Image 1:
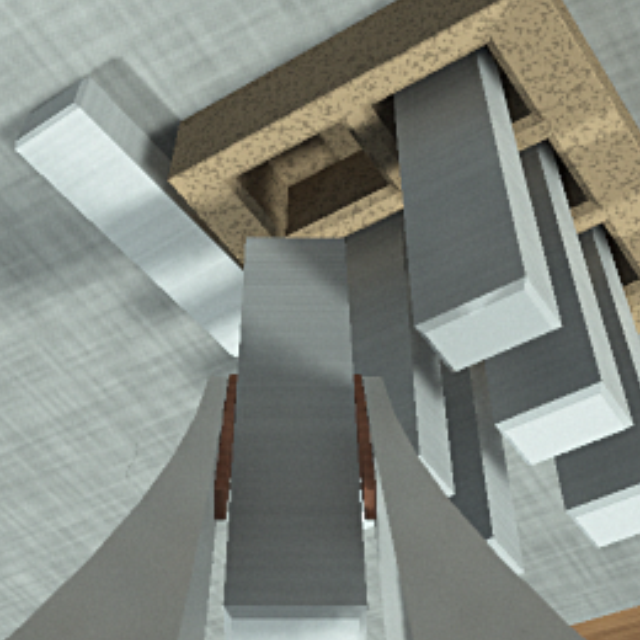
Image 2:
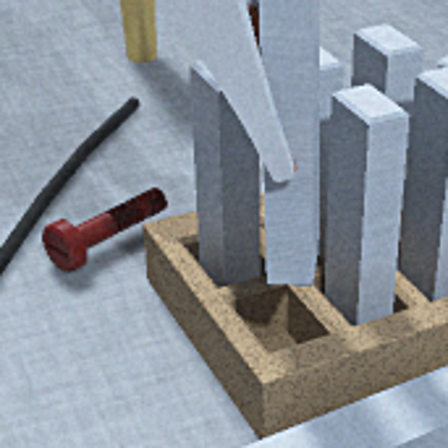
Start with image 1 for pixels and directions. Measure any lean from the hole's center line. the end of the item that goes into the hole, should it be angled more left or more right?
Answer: right

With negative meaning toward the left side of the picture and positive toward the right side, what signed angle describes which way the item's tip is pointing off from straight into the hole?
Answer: -2°

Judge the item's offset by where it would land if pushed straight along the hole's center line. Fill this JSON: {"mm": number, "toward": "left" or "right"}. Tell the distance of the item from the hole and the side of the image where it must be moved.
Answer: {"mm": 3, "toward": "right"}

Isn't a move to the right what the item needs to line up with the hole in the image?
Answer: Yes

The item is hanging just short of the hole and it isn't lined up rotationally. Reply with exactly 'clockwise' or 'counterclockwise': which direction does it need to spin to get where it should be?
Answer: counterclockwise

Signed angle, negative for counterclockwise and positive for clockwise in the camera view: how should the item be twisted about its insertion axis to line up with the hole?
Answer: -34°

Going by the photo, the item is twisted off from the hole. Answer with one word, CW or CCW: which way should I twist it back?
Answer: CCW

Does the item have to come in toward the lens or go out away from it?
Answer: in

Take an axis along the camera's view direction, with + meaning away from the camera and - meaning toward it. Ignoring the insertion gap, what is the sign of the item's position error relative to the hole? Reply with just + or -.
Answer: +

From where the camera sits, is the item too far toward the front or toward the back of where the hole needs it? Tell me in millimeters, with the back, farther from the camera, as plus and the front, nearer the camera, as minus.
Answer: +4 mm
